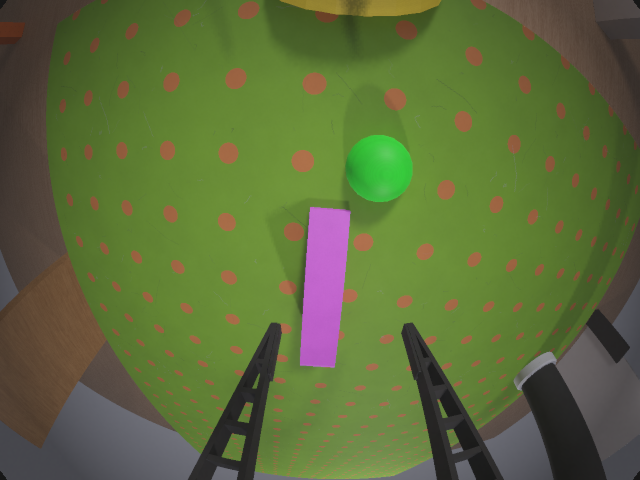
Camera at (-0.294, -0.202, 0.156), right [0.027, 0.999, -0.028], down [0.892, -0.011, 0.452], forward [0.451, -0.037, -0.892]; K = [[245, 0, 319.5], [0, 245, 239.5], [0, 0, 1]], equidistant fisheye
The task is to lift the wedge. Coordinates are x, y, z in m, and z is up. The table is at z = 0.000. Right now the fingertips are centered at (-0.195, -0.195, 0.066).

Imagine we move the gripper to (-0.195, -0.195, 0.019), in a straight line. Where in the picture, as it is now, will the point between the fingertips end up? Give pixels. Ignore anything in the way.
(339, 278)

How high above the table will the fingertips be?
0.019 m

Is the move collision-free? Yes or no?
Yes

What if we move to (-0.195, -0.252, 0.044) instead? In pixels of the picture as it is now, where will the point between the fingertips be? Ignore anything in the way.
(250, 301)

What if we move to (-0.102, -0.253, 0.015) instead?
(276, 353)

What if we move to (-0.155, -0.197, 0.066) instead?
(337, 369)

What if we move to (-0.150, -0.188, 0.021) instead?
(348, 326)

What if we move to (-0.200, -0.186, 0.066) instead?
(360, 323)

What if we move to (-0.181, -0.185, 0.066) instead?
(359, 345)

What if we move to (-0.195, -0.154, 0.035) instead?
(403, 291)

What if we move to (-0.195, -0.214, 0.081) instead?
(306, 351)
